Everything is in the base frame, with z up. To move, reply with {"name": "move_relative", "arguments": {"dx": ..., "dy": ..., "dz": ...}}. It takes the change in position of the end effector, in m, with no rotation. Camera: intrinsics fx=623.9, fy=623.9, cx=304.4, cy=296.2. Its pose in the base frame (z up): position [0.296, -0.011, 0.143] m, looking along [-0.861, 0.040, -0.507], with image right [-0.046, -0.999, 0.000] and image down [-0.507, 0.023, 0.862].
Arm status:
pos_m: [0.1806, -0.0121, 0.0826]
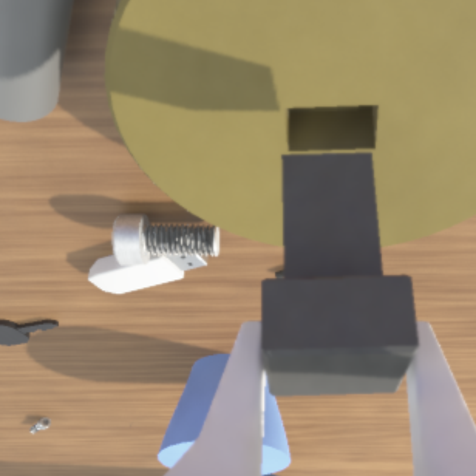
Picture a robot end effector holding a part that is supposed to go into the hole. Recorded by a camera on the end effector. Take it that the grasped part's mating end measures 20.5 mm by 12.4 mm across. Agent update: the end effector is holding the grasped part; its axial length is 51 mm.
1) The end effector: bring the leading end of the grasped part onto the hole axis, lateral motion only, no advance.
{"name": "move_relative", "arguments": {"dx": -0.0039, "dy": -0.0016, "dz": 0.0000}}
